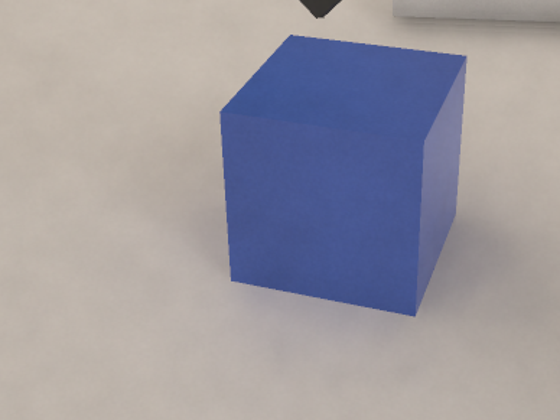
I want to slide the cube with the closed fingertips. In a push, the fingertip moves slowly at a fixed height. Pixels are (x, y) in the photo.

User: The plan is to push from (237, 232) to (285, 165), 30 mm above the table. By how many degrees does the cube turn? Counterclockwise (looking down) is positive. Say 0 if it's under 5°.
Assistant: -26
